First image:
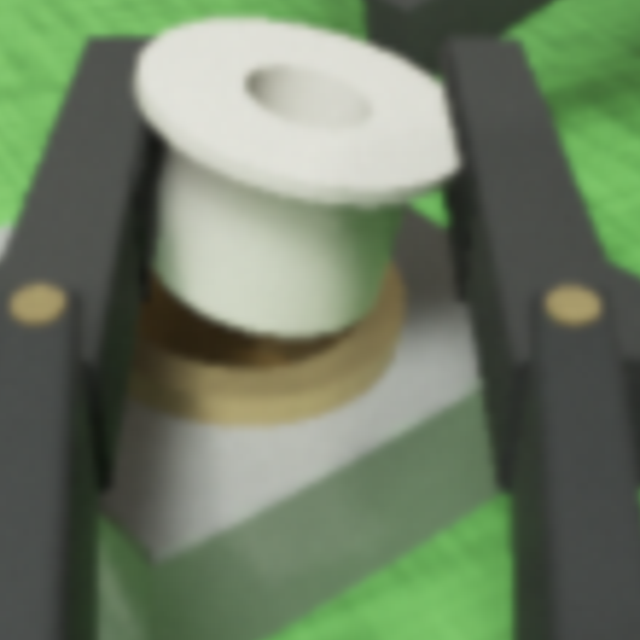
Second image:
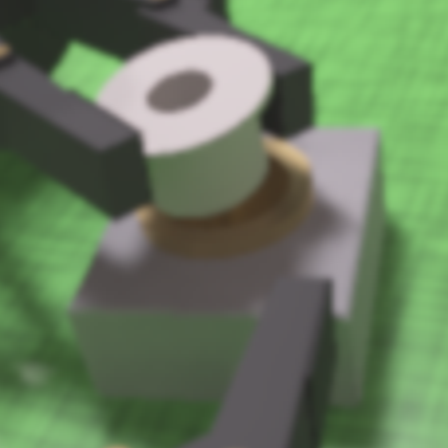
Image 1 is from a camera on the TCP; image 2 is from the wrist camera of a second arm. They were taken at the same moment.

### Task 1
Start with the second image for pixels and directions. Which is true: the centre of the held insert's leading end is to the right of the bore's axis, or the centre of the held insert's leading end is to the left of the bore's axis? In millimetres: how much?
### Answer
3.1 mm left
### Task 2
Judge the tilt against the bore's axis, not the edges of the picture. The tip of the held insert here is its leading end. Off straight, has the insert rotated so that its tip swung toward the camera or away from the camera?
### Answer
Away from the camera
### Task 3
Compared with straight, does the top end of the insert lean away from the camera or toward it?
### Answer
toward
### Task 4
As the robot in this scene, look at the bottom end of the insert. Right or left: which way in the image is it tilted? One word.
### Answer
right
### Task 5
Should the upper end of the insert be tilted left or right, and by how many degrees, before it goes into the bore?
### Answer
Right, 6 degrees
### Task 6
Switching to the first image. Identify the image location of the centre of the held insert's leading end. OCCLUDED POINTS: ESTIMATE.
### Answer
(264, 261)
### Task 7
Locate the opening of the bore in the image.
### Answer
(238, 285)
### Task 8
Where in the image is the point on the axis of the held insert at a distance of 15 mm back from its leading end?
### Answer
(292, 152)
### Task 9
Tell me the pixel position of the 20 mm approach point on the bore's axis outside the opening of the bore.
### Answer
(249, 145)
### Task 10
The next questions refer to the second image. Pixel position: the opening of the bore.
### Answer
(223, 186)
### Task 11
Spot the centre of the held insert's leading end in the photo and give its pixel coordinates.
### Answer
(206, 171)
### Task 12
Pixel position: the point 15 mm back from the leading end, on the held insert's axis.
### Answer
(188, 118)
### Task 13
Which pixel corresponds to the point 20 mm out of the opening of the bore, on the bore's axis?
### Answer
(208, 108)
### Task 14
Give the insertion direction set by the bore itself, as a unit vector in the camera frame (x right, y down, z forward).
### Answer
[0.01, 0.75, 0.66]
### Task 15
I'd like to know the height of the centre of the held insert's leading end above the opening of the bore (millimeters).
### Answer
5.0
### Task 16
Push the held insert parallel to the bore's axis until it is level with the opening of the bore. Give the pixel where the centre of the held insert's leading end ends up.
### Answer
(209, 189)
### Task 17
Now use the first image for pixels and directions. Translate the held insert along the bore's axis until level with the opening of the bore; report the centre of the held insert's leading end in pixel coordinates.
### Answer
(261, 294)
